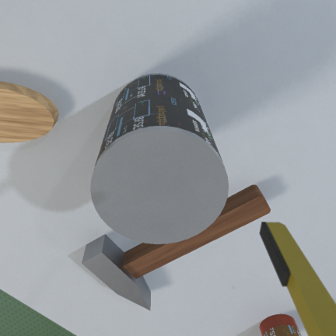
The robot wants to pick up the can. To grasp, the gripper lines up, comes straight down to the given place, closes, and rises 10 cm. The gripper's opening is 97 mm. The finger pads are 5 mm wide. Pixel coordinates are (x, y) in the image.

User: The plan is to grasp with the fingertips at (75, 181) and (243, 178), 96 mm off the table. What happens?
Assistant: It's held firmly, and lifts cleanly.
